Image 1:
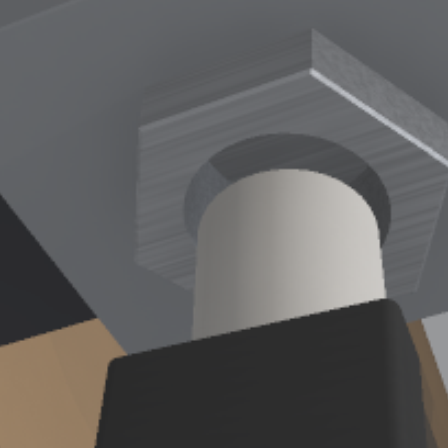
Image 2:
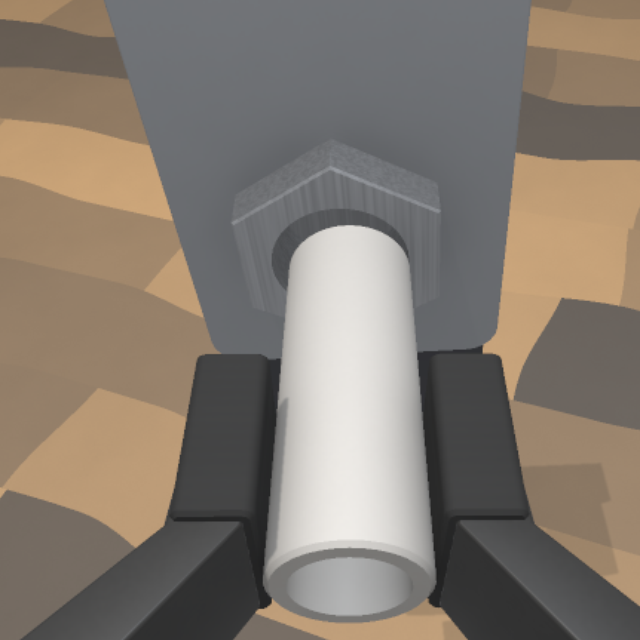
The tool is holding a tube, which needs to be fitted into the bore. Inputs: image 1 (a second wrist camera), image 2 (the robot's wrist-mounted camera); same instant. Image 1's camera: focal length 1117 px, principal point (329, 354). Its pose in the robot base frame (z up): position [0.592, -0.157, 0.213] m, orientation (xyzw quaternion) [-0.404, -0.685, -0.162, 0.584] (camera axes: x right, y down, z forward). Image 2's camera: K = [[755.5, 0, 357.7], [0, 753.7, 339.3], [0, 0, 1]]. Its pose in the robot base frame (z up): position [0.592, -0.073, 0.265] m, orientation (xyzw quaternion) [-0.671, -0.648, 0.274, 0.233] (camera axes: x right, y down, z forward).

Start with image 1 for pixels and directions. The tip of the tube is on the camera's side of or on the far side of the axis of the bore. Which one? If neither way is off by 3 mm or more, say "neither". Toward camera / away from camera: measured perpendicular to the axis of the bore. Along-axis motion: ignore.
neither
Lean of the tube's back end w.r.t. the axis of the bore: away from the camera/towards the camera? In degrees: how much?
1° towards
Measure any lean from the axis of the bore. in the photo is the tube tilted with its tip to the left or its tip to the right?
left
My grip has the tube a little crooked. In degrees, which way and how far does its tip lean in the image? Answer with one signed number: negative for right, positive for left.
2°
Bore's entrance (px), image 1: (287, 217)
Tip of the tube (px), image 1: (288, 241)
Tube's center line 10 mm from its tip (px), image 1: (290, 304)
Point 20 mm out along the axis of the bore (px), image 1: (284, 349)
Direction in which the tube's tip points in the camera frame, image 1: [-0.04, -0.73, 0.68]
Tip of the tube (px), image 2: (349, 273)
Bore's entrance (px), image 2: (340, 263)
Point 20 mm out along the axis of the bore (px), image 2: (339, 352)
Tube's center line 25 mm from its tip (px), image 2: (349, 386)
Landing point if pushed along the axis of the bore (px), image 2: (349, 265)
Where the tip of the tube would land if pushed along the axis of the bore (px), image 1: (288, 228)
